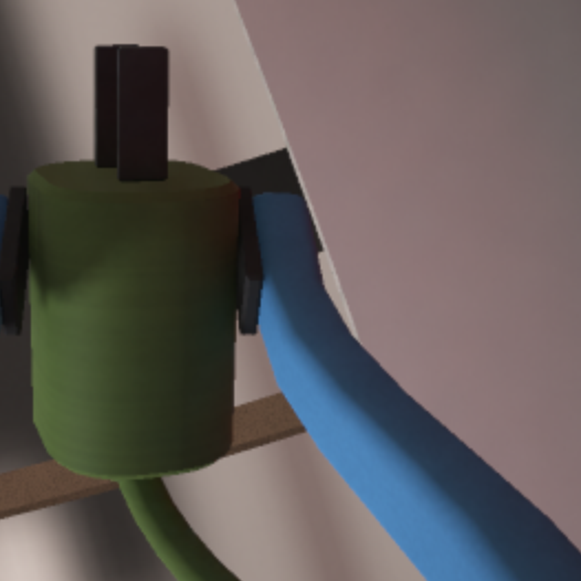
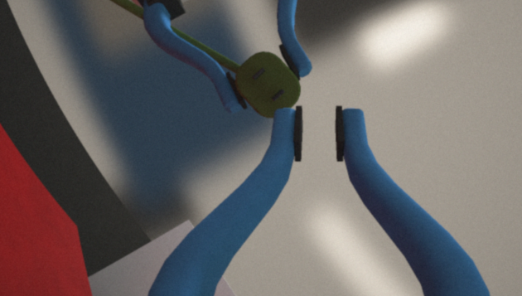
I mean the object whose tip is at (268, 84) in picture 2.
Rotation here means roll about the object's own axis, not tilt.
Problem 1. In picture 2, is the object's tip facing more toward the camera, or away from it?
toward

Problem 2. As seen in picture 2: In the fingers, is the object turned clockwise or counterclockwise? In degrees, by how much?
14.8° counterclockwise

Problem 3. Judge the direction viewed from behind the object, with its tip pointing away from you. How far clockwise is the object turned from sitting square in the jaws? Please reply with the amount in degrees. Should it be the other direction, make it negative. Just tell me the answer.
14.8
